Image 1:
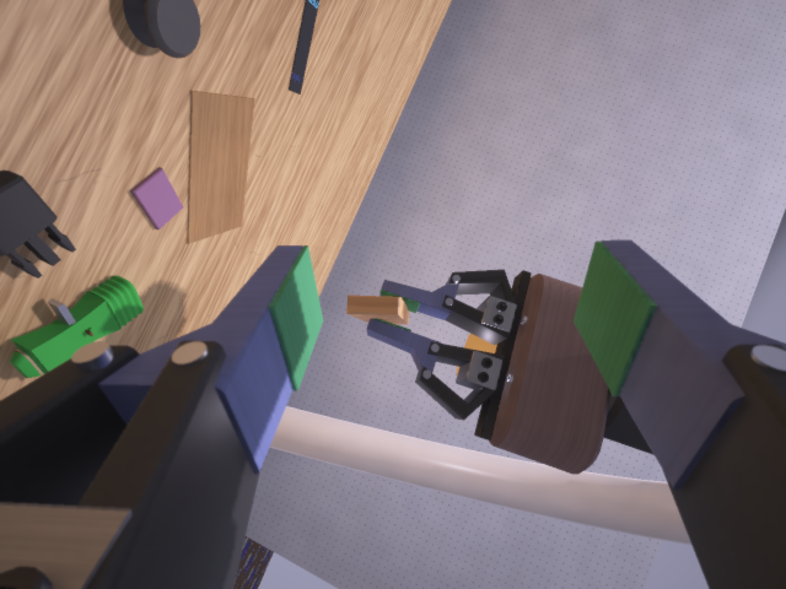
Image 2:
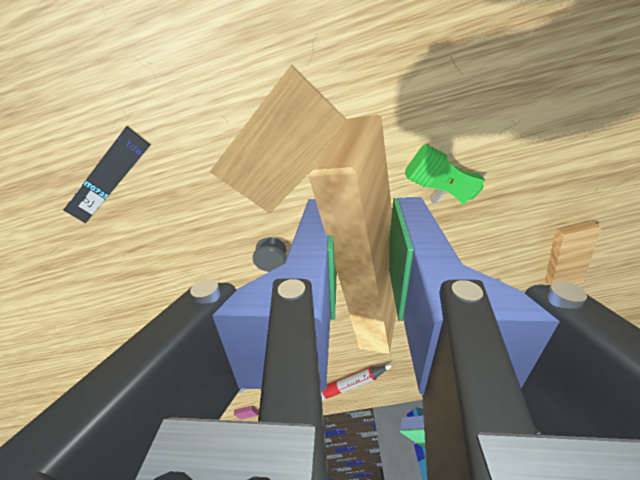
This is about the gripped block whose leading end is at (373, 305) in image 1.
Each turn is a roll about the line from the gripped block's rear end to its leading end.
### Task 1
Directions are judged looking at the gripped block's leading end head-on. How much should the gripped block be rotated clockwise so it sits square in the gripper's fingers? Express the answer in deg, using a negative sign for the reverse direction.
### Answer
15
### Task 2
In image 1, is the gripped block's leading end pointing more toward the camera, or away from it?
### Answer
Toward
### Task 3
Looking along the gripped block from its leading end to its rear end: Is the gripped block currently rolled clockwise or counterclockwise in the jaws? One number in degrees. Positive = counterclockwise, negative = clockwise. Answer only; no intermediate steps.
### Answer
15
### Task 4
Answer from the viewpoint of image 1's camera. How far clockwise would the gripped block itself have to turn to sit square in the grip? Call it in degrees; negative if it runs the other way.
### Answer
15
